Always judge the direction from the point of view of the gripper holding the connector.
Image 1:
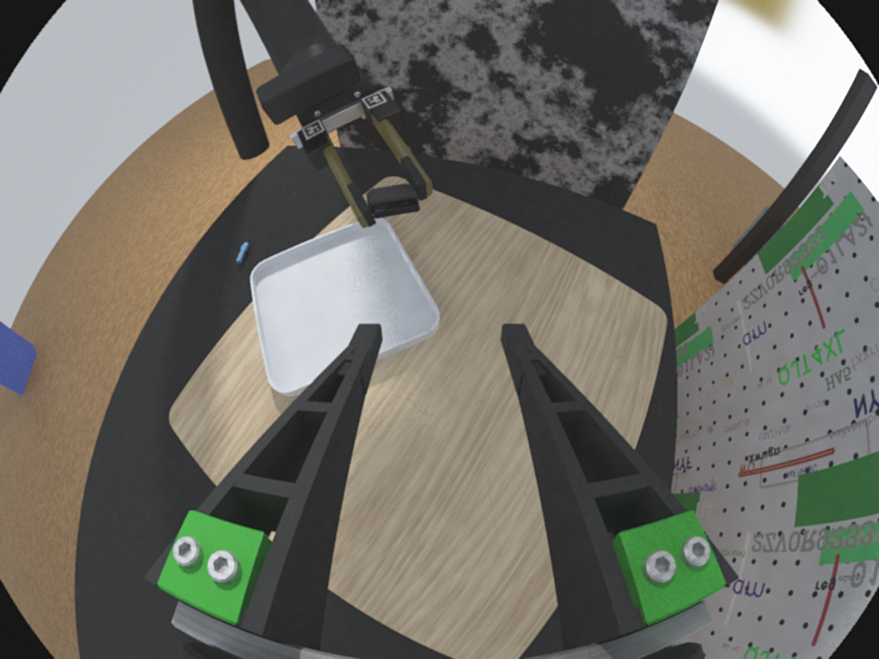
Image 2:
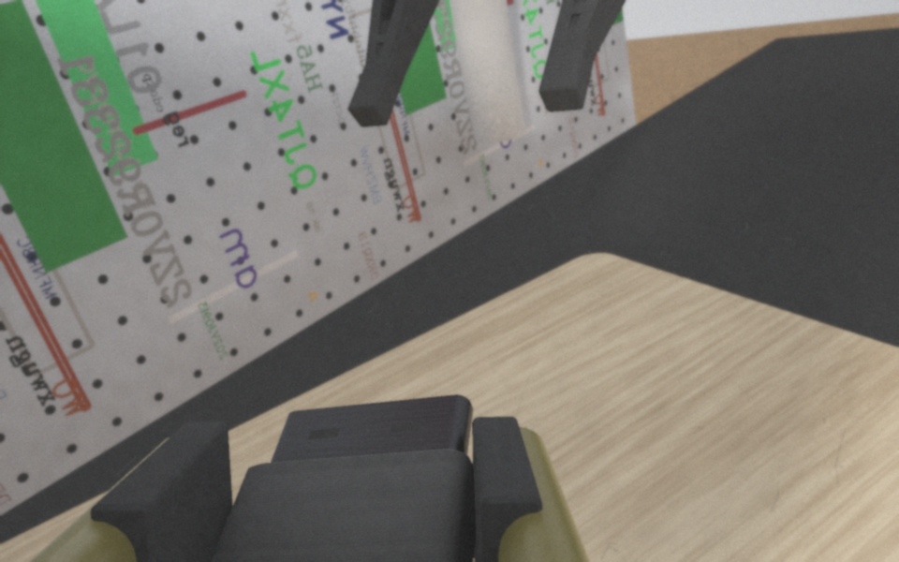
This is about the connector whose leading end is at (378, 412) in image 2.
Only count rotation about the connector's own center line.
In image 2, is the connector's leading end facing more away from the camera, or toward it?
away
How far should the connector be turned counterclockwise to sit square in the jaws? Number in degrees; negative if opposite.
-16
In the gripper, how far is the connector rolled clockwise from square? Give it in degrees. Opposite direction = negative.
-16
